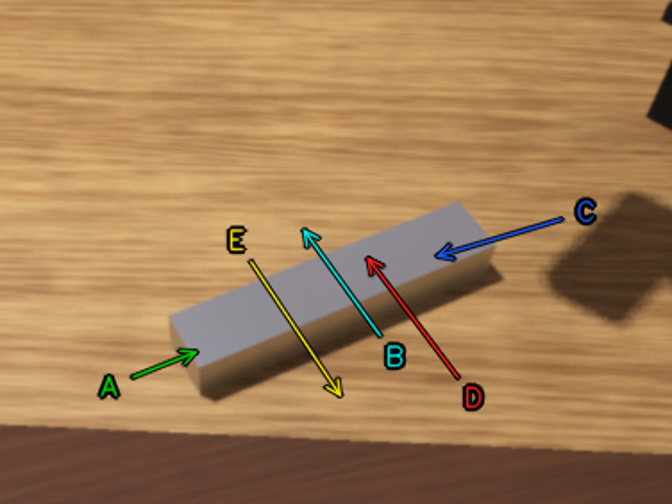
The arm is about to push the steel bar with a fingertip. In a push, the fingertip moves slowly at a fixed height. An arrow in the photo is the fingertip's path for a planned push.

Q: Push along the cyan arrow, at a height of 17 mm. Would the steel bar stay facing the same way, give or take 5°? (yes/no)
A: no
